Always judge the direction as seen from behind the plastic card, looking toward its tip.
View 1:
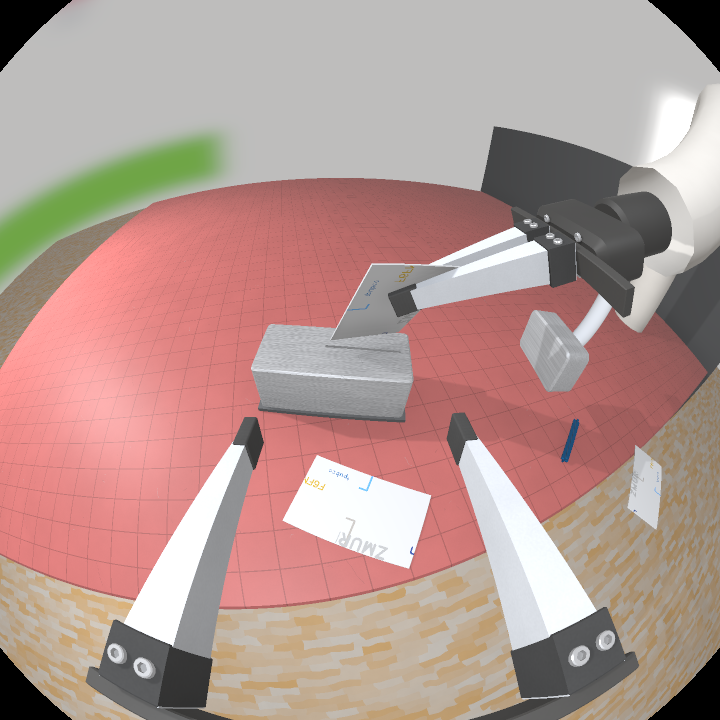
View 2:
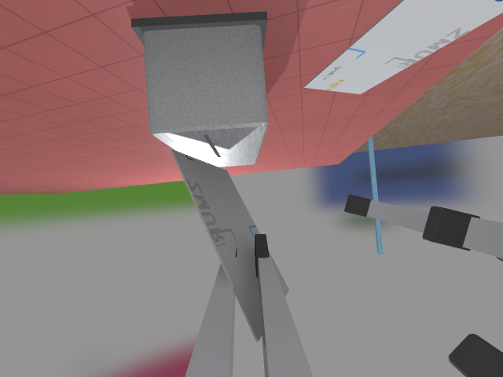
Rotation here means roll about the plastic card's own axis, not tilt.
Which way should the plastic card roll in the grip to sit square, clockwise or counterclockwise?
clockwise
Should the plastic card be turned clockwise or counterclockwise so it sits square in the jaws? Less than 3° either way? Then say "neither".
clockwise
